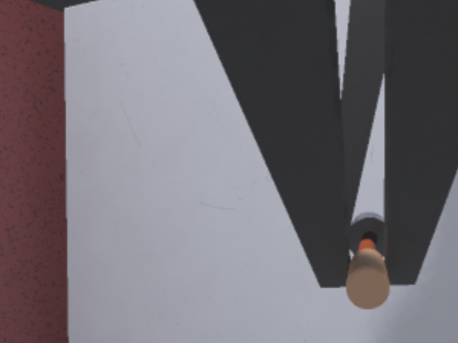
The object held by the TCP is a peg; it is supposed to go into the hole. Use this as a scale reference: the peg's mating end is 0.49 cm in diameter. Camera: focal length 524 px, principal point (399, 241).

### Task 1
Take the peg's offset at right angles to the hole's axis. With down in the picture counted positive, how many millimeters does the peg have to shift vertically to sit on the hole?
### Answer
-1.4 mm
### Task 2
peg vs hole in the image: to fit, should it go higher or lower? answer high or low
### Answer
high
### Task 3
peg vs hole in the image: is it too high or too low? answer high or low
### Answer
low
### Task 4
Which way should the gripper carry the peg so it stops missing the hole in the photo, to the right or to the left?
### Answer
It should carry it to the right.
